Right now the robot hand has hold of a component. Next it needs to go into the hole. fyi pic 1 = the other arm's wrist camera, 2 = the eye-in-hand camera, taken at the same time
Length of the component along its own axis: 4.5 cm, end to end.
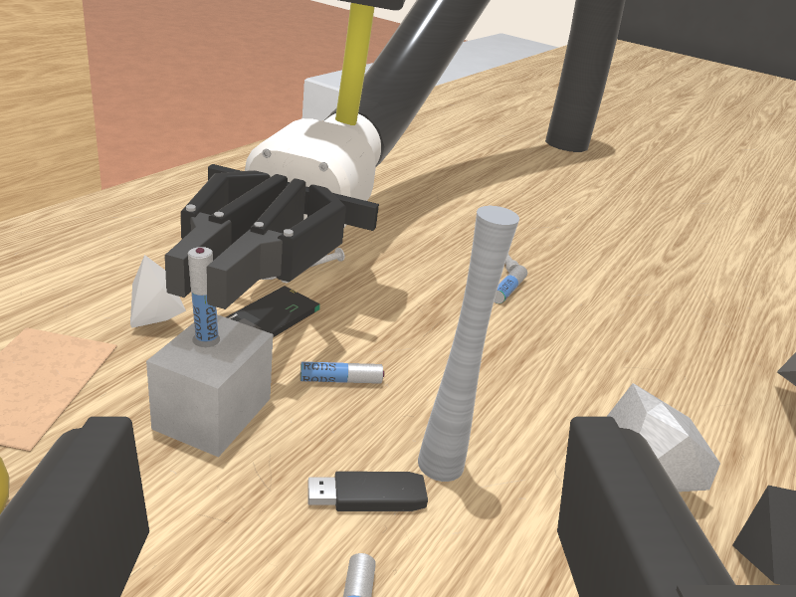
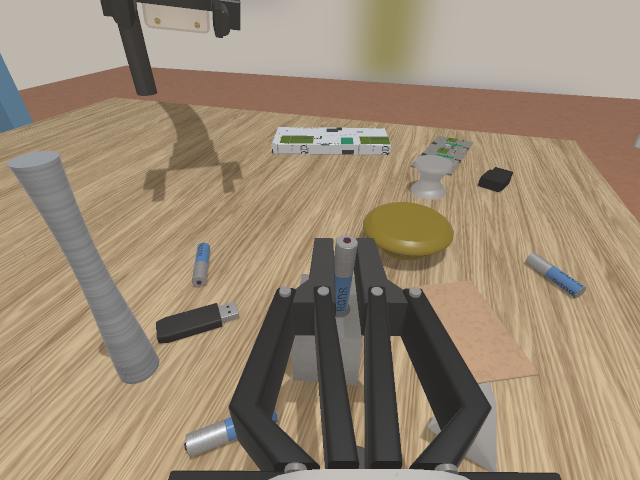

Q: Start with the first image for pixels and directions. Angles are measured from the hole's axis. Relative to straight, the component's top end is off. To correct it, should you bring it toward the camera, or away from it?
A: toward
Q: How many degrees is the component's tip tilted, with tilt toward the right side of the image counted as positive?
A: 2.9°
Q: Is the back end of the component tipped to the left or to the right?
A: left
